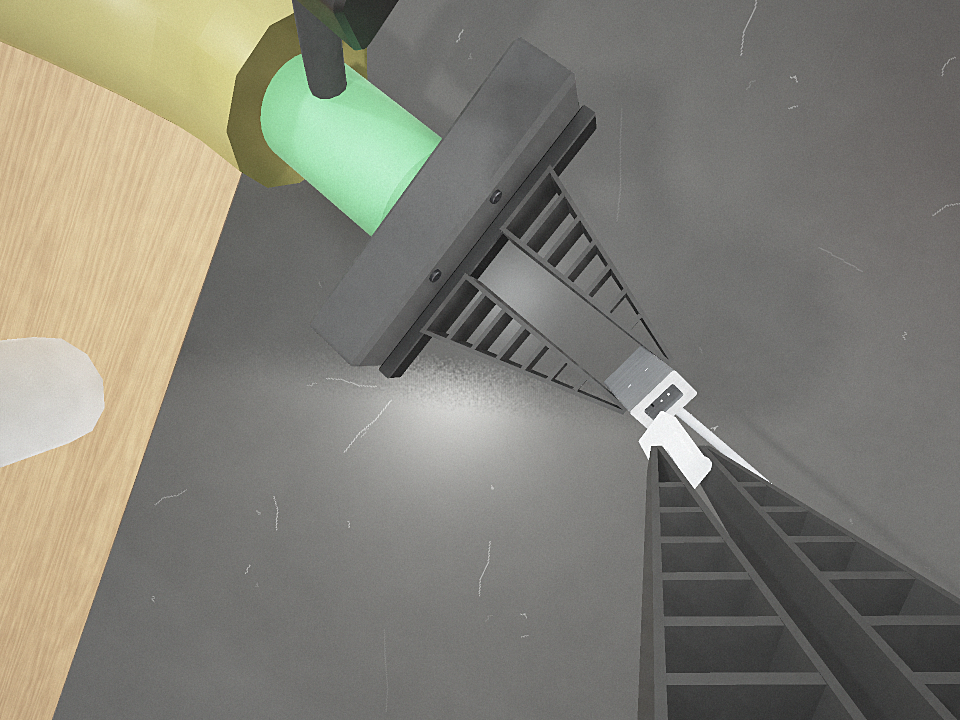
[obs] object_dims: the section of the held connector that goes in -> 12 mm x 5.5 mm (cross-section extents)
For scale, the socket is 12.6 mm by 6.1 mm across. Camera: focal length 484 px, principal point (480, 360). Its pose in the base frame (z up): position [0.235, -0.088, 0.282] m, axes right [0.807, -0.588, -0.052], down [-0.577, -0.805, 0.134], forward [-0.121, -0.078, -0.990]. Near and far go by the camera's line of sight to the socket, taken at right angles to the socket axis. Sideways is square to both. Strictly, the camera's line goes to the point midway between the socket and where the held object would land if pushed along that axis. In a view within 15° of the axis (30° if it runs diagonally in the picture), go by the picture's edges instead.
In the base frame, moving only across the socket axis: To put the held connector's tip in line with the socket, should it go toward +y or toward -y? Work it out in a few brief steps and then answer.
Move toward the bottom of the picture ≈ -7.2 mm, along [-0.98, -0.17, -0.05]
Move further from the camera ≈ 3.3 mm, along [0.17, -0.95, -0.27]
y: -7.2 × -0.17 + 3.3 × -0.95 = -1.9 mm
=> -y

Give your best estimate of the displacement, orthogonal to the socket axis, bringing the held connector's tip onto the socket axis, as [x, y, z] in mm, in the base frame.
[7.6, -1.9, -0.5]

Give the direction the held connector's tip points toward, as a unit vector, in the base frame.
[0.12, 0.25, -0.96]

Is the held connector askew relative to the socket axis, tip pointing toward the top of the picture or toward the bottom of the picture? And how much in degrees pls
up, 6 degrees

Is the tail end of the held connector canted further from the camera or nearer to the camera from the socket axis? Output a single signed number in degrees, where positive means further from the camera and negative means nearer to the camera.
-2

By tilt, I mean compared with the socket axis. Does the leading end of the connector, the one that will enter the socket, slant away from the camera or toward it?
away

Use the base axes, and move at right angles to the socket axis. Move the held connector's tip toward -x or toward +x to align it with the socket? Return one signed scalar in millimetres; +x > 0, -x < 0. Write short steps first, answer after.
Move toward the bottom of the picture ≈ -7.2 mm, along [-0.98, -0.17, -0.05]
Move further from the camera ≈ 3.3 mm, along [0.17, -0.95, -0.27]
x: -7.2 × -0.98 + 3.3 × 0.17 = 7.6 mm
=> 7.6

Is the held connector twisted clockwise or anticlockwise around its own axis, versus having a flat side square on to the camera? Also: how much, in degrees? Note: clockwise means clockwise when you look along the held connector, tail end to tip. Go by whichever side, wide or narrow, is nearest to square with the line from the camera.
anticlockwise, 29 degrees

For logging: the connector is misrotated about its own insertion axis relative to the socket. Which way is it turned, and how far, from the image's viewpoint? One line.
counterclockwise 16 degrees

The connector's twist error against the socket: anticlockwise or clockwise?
The twist error is anticlockwise.

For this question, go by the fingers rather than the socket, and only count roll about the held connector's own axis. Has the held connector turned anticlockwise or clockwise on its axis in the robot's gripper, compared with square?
clockwise

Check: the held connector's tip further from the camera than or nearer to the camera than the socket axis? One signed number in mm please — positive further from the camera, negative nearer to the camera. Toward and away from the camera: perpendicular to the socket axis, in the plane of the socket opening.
-3.3

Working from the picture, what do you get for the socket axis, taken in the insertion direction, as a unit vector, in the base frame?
[0.00, 0.27, -0.96]
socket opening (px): (663, 402)
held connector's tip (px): (656, 429)
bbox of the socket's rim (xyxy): [643, 383, 684, 421]
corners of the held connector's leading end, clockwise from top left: (660, 409), (676, 417), (652, 448), (637, 441)
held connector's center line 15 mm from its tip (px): (675, 459)
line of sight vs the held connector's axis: 37 degrees
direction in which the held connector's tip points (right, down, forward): [0.00, -0.40, 0.92]
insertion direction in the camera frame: [-0.11, -0.35, 0.93]
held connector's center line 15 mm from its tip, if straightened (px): (682, 456)
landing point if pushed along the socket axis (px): (640, 412)
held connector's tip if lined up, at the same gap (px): (681, 419)
